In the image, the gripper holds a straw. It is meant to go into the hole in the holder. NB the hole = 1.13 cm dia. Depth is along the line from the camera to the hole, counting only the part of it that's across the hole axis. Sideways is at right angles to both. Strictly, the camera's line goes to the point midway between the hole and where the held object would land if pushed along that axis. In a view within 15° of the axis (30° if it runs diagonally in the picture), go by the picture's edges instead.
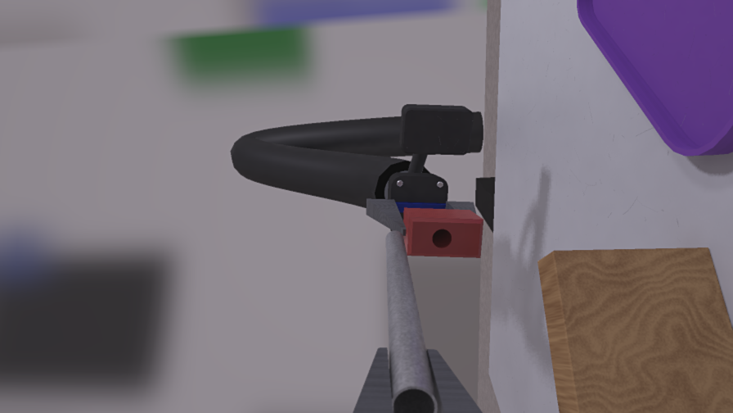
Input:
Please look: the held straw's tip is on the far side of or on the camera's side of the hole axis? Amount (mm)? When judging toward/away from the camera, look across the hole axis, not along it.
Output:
Camera's side, 13.7 mm

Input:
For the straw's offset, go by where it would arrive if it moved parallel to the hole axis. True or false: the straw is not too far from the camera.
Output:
True

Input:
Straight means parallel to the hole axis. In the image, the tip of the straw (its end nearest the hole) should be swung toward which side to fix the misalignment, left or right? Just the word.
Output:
left

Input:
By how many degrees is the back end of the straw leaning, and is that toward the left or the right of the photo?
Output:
2°, toward the left.
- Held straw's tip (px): (394, 239)
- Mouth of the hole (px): (442, 238)
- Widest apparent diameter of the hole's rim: 20 px
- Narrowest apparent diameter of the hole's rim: 19 px
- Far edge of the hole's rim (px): (446, 247)
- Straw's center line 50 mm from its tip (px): (398, 269)
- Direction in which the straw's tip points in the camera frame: [0.04, -0.18, 0.98]
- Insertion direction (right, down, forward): [0.01, -0.16, 0.99]
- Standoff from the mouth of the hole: 5.6 mm
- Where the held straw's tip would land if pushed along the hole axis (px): (394, 236)
